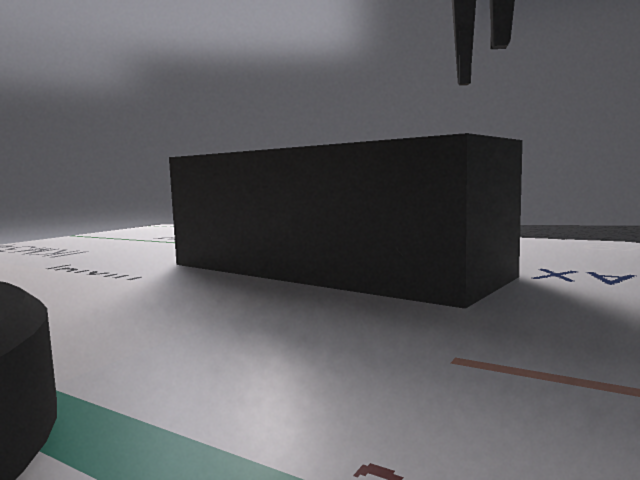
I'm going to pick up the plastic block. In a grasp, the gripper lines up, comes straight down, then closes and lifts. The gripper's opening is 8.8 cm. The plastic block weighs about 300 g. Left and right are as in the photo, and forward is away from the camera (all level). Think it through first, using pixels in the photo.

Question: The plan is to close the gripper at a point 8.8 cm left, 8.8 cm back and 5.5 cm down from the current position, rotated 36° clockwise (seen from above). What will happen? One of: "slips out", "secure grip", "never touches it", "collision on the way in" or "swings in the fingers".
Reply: Open fingertips: (240, 173) and (392, 170)
Their height above the table: 4.0 cm
Way in: clear.
The fingers overlap it by 0.9 cm from their tips.
Width at the pads: 5.0 cm
Once gripped, the pads press on it about 5° from head-on.
Weight: about 300 g
Center of mass: (325, 210), 0.3 cm horizontally from the middle of where it's gripped
The pads can hold that.
Answer: secure grip
